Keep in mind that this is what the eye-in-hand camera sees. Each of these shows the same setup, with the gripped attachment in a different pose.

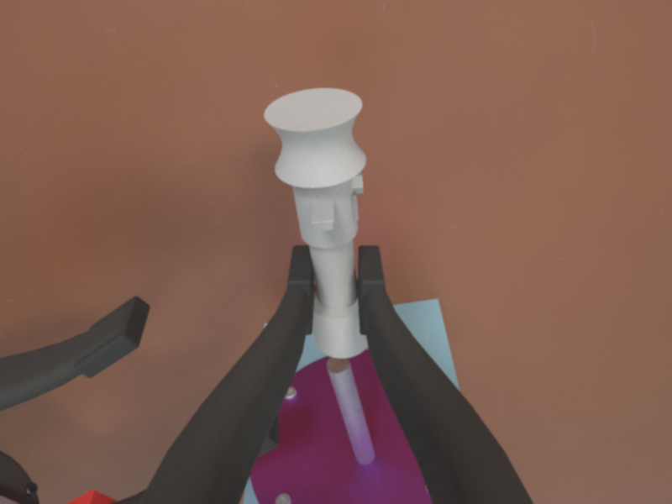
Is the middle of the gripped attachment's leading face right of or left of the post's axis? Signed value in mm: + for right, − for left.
4.1
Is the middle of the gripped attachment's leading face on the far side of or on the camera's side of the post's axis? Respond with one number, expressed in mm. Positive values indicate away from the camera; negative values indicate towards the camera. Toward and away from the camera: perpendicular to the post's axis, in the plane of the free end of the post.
-1.3
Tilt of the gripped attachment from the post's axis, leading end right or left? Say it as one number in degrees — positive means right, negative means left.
-5
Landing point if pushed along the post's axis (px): (350, 363)

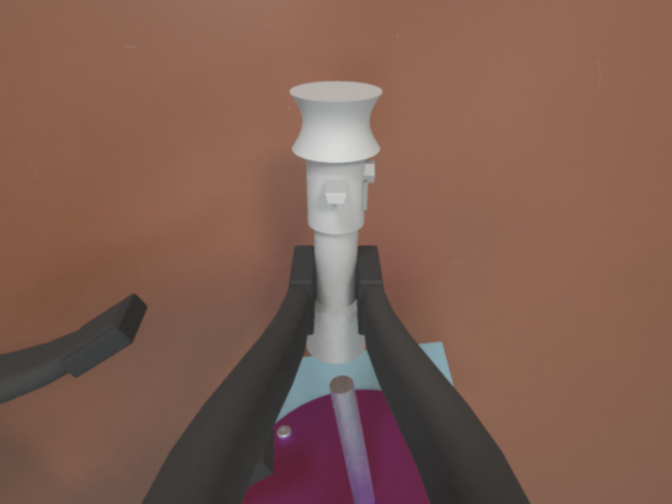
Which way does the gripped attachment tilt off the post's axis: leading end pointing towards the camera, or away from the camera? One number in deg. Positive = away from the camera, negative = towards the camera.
-1
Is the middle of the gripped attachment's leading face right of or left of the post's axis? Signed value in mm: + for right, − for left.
0.7
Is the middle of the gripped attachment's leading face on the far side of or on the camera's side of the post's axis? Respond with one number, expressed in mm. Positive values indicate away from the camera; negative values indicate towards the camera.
4.4
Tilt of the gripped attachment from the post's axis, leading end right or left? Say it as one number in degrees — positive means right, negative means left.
-9
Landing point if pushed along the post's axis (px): (341, 373)

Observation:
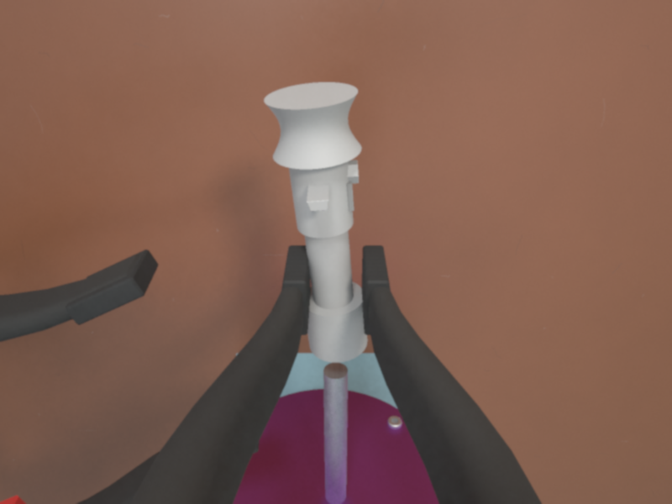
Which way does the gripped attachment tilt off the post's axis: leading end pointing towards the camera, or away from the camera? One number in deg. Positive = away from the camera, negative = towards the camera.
3
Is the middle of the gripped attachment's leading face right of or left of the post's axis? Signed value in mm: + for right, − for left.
0.8
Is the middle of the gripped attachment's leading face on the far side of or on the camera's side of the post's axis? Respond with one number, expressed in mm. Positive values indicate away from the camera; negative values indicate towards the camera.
2.1
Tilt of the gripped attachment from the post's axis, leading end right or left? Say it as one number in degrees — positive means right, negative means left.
5
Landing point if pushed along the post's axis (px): (338, 365)

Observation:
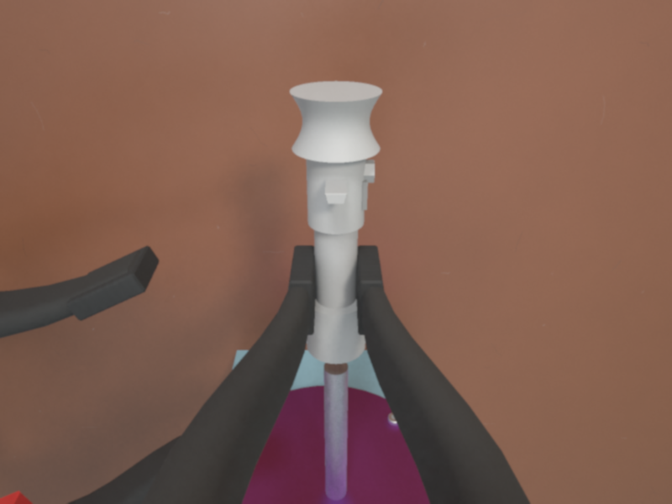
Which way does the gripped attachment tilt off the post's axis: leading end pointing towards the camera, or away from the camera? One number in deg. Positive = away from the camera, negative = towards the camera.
0
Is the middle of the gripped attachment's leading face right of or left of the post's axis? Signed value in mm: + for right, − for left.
0.0
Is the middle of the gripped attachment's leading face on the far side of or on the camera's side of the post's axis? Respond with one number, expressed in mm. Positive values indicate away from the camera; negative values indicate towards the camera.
0.0
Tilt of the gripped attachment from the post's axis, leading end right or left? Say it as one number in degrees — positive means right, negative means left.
0
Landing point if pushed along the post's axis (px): (336, 366)

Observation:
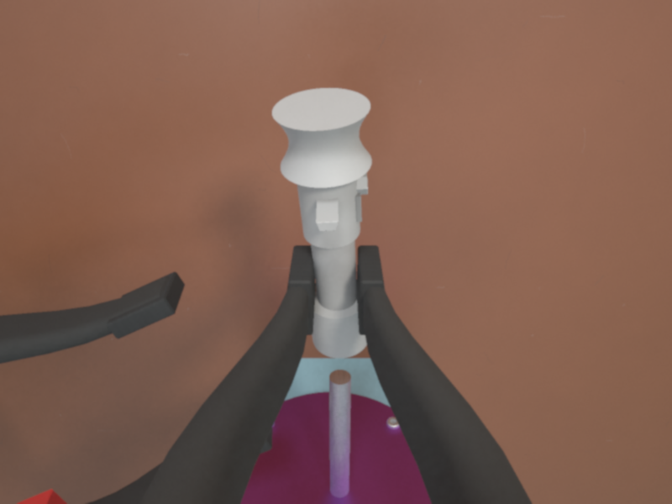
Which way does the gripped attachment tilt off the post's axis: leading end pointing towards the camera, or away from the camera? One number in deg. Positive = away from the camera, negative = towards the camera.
11
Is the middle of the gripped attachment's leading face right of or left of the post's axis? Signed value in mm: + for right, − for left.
0.2
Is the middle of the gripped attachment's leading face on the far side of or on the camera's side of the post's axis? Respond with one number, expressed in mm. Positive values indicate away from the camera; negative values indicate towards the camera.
-8.1
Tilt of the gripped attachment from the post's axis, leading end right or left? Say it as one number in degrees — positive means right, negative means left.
4
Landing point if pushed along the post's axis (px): (340, 394)

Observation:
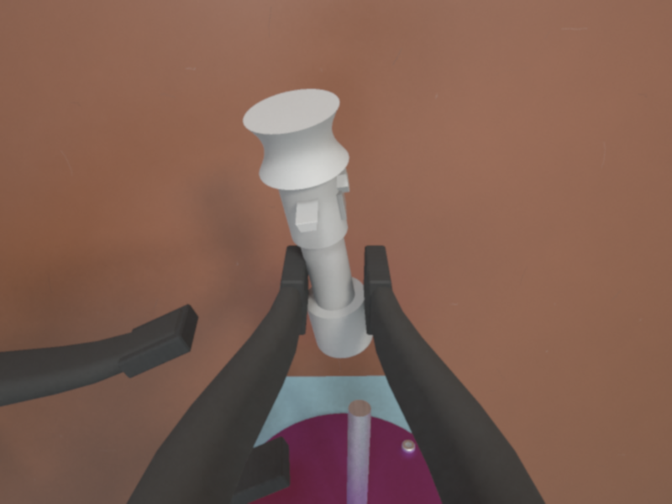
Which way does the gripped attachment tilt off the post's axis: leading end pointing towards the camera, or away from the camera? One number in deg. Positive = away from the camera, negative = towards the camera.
11
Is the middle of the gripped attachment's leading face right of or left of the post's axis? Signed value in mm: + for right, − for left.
-5.3
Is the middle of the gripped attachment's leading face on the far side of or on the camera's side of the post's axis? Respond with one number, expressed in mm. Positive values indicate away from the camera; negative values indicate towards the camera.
2.3
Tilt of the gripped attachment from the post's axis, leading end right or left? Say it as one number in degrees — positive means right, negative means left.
9
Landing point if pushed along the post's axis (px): (343, 402)

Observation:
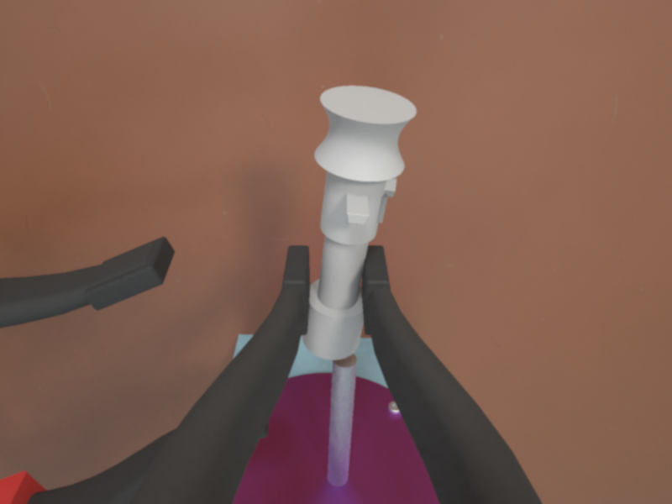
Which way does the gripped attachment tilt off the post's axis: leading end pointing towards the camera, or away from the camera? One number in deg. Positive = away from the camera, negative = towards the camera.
5
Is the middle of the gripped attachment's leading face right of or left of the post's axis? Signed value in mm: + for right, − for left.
-4.7
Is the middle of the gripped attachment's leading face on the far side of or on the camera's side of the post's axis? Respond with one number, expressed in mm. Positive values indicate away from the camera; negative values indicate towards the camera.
0.5
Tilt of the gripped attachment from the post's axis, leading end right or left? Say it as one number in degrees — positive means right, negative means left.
-5
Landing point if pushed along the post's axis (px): (329, 357)

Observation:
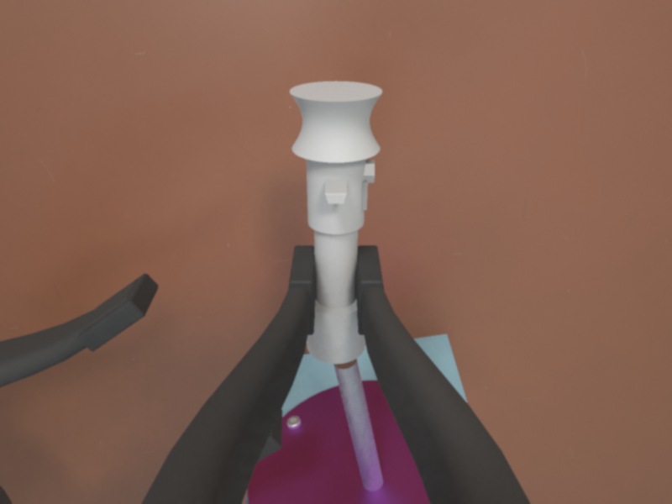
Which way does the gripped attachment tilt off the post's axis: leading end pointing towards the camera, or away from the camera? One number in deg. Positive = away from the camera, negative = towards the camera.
2
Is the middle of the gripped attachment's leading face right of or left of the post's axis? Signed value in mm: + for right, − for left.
-1.6
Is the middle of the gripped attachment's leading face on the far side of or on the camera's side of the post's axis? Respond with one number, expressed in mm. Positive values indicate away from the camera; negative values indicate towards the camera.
-4.0
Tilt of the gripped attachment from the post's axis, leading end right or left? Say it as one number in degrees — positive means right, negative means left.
-10
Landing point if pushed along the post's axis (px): (342, 370)
